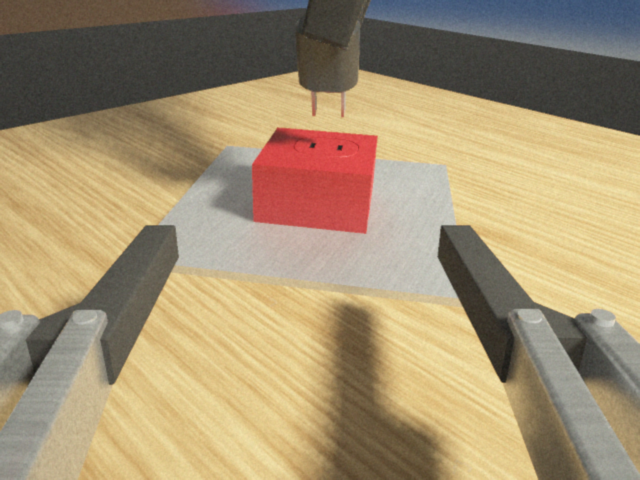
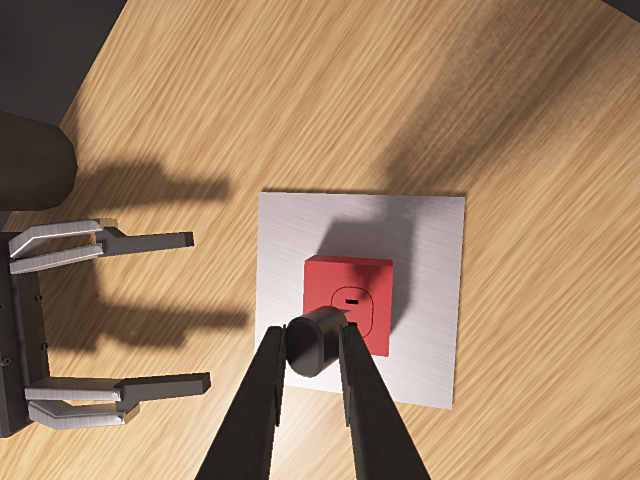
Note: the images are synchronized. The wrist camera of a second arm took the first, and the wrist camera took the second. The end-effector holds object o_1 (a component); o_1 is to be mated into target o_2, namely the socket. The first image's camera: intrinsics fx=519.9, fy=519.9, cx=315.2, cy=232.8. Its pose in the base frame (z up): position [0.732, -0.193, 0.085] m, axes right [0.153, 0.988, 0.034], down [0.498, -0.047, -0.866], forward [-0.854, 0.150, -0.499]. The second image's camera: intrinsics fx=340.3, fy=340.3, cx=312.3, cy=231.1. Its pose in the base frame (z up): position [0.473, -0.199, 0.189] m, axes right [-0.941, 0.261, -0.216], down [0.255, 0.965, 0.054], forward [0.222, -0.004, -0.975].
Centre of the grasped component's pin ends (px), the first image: [328, 113]
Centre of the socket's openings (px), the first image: [326, 146]
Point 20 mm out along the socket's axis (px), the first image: [328, 103]
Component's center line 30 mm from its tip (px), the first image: [327, 50]
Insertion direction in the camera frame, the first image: [-0.03, 0.87, 0.50]
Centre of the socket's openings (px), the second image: [351, 312]
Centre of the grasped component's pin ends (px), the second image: [345, 322]
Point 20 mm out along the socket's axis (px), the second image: [347, 324]
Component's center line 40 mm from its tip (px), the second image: [304, 346]
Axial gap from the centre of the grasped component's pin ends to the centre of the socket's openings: 16.2 mm
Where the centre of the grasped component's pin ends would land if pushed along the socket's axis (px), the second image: [348, 313]
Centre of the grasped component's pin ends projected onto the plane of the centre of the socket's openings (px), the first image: [327, 147]
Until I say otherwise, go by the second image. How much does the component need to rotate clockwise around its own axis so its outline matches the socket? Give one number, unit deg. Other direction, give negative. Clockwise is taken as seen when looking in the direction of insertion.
2
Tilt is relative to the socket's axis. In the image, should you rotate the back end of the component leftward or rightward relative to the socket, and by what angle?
Rightward, 18°
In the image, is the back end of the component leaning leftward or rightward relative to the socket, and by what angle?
Leftward, 18°
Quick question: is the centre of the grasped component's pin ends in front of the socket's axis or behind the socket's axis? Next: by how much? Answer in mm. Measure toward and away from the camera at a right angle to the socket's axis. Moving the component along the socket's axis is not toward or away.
Behind, 1.0 mm
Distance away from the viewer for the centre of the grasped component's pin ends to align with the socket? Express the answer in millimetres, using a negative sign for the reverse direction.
-1.0
